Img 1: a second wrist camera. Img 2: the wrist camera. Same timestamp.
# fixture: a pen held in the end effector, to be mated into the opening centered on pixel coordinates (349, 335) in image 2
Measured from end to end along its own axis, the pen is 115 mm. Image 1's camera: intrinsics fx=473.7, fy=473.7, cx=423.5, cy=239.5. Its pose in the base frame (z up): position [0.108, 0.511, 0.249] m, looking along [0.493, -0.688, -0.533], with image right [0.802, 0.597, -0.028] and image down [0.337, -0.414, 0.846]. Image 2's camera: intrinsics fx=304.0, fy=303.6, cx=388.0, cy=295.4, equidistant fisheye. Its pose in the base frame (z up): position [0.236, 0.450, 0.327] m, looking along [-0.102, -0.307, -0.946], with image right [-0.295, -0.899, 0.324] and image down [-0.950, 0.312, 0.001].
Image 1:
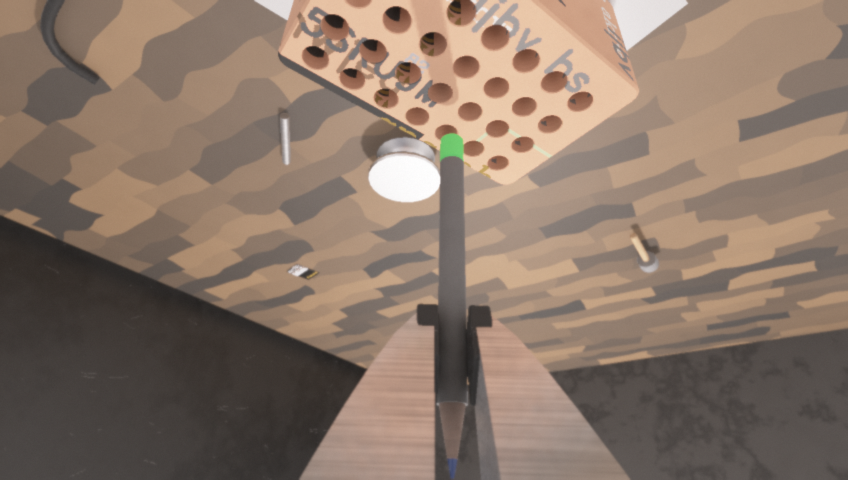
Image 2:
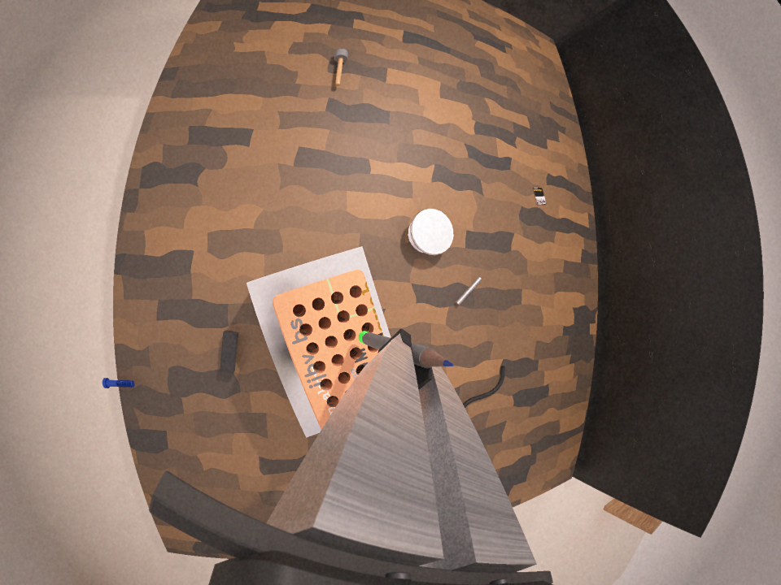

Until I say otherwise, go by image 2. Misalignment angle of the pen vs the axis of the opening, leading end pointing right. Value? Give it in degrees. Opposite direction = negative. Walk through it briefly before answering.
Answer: Leading end at (363, 337)
50 mm back along its center line: (388, 345)
If it were straight, that would be at (386, 349)
The difference has a component of 2.4 px right
At about 1.73 px/mm, that's 2.4 / 1.73 = 1.4 mm
Its rear end leans asin(1.4 / 50) = 2° that way, so its leading end points left
Final answer: -2

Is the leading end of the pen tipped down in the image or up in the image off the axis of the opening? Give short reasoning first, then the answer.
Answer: Leading end at (363, 337)
50 mm back along its center line: (388, 345)
If it were straight, that would be at (386, 349)
The difference has a component of 3.5 px up in the image
At about 1.79 px/mm, that's 3.5 / 1.79 = 2.0 mm
Its rear end leans asin(2.0 / 50) = 2° that way, so its leading end points down in the image
Final answer: down
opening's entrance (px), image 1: (469, 112)
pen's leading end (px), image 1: (451, 139)
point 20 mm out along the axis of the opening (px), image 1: (471, 151)
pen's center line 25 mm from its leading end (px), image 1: (451, 193)
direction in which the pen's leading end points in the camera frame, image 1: [0.03, -0.87, 0.49]
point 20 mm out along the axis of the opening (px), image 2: (355, 339)
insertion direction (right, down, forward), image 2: [-0.32, 0.00, 0.95]
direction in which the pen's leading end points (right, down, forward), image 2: [-0.35, 0.04, 0.94]
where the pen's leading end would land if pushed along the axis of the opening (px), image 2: (360, 335)
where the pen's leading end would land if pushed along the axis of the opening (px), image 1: (451, 120)
